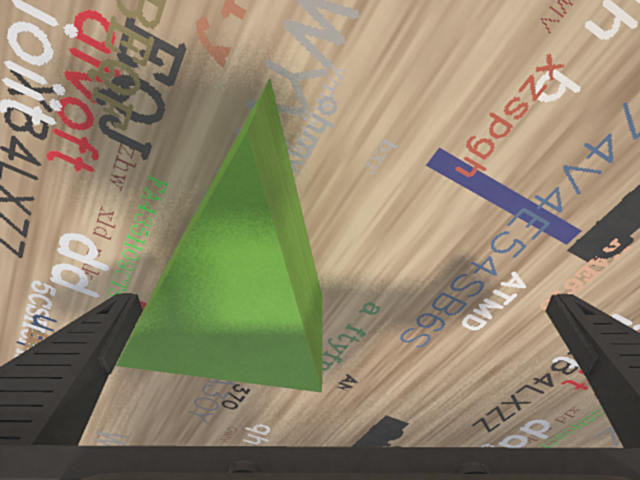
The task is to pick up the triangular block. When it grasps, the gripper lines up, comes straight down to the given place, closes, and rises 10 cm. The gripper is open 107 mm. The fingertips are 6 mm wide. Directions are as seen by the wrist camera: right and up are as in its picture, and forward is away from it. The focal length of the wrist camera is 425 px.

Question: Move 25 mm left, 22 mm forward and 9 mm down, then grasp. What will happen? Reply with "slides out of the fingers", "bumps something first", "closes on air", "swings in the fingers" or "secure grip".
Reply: secure grip
